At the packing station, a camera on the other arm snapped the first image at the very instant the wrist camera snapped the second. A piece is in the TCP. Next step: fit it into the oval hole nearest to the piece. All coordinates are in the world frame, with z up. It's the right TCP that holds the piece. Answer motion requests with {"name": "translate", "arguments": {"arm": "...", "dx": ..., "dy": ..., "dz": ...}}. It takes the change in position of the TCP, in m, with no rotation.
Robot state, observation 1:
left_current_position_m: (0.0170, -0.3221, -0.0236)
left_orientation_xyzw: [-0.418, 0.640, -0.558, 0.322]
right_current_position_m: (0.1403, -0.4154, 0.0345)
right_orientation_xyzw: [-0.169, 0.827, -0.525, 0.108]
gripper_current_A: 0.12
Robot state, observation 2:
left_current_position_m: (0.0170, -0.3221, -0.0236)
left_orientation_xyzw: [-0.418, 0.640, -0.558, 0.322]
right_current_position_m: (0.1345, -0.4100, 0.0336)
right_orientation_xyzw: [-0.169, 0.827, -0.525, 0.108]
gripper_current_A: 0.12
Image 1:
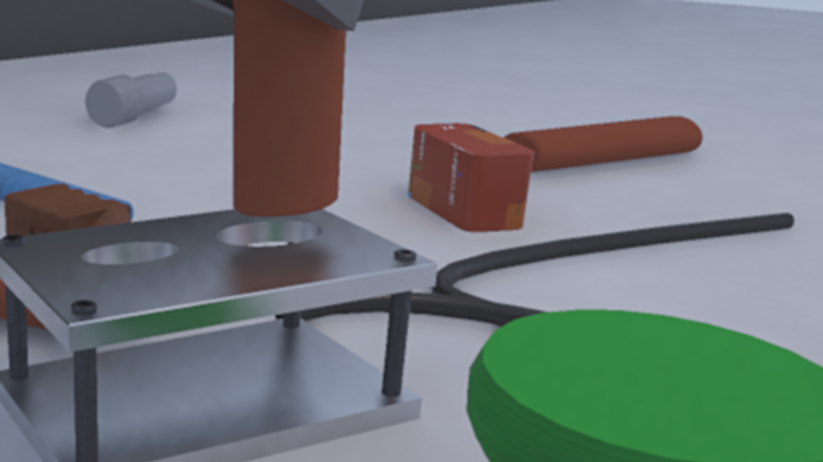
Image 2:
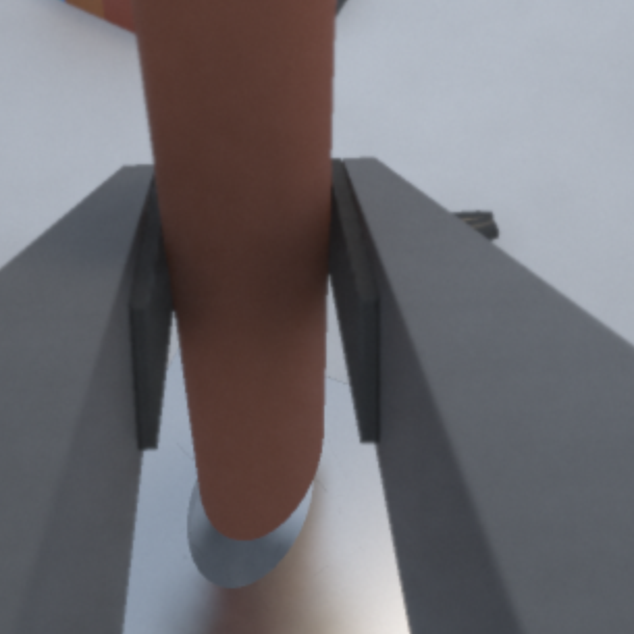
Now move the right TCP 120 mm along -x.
{"name": "translate", "arguments": {"arm": "right", "dx": -0.1200, "dy": 0.0000, "dz": 0.0000}}

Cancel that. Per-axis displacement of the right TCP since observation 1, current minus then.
(-0.0058, 0.0054, -0.0009)

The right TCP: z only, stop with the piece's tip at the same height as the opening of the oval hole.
{"name": "translate", "arguments": {"arm": "right", "dx": 0.0000, "dy": 0.0000, "dz": -0.0071}}
